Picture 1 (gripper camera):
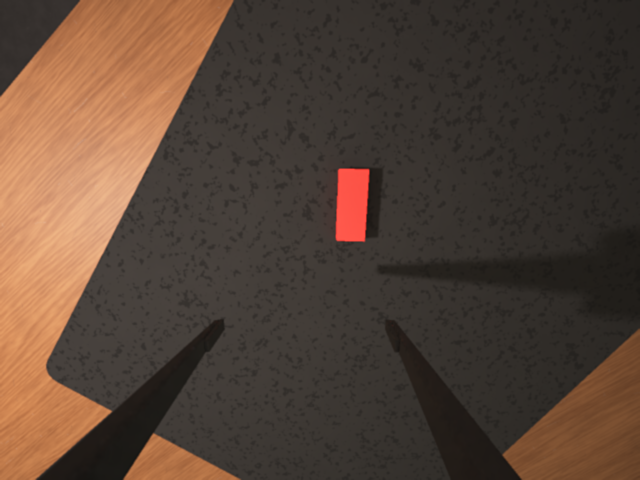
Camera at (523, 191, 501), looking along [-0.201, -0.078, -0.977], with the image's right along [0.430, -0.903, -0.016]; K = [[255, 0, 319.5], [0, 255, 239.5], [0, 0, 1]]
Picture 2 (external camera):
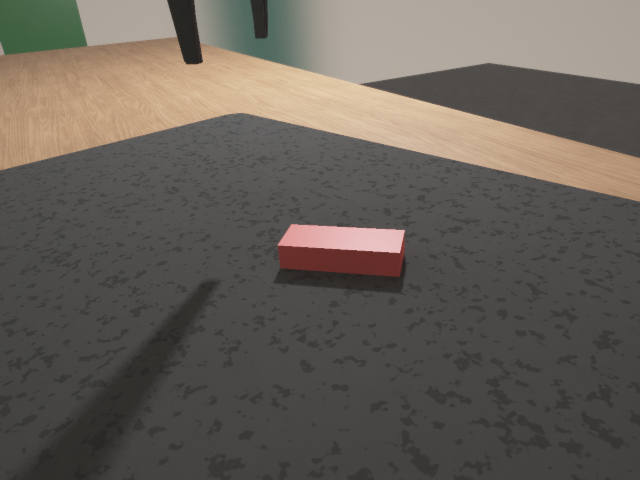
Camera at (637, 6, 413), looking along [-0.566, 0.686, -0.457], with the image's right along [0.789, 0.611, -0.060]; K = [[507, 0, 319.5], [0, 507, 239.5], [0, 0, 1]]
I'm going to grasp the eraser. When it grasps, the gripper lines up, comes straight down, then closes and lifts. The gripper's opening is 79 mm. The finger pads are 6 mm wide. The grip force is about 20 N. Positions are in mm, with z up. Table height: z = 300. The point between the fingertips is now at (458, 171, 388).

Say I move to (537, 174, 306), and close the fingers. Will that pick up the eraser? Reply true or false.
true

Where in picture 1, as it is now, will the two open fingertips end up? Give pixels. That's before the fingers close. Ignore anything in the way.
(299, 178) and (406, 177)

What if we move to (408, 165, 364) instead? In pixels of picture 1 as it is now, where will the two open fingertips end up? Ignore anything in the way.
(219, 372) and (345, 372)

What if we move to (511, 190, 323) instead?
(261, 201) and (375, 201)

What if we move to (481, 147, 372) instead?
(290, 292) and (436, 292)

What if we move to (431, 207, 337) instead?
(189, 296) and (302, 296)

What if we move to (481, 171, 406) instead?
(227, 301) and (423, 301)

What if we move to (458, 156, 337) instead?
(272, 292) and (386, 292)

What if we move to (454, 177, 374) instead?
(221, 312) and (365, 312)
